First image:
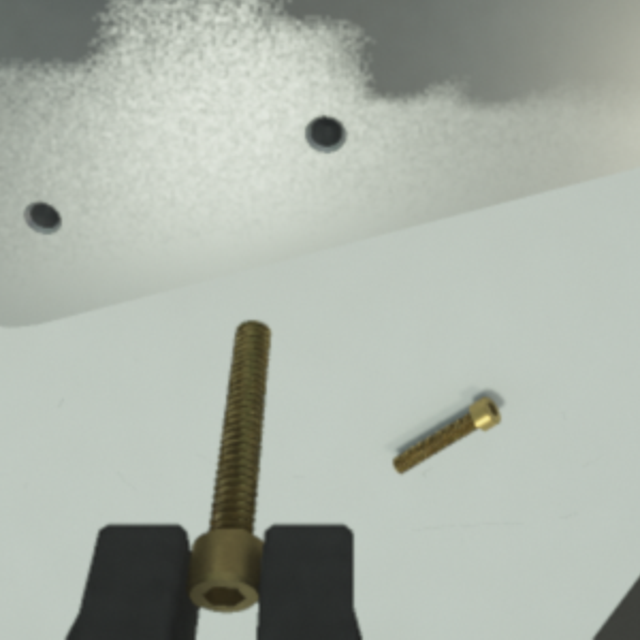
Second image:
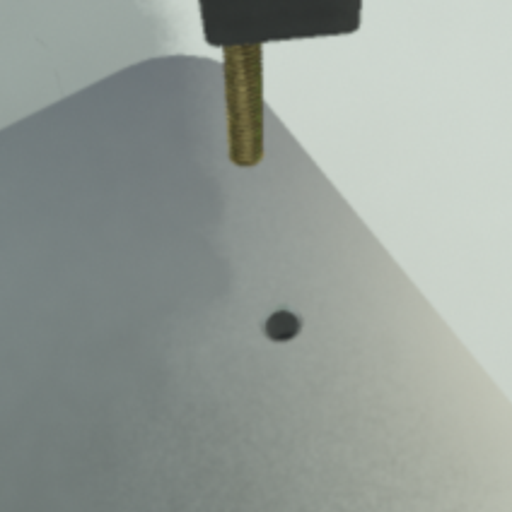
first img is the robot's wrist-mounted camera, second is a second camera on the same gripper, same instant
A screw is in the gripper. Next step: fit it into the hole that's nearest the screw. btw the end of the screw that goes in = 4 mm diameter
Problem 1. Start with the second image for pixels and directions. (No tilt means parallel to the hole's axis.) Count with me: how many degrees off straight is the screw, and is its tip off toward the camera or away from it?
4 degrees, toward the camera.
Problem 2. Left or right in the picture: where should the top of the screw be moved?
Left
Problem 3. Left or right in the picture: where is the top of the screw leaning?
Right
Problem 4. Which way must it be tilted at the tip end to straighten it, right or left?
right
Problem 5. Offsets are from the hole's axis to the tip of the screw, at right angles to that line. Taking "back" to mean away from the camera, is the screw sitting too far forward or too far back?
too far forward
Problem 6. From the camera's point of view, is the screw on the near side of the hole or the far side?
The near side.
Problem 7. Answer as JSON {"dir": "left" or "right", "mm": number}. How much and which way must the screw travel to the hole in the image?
{"dir": "left", "mm": 1}
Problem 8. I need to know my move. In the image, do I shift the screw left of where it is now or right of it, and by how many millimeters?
Left of it, 1 mm
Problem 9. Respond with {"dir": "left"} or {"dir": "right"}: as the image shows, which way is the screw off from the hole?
{"dir": "right"}
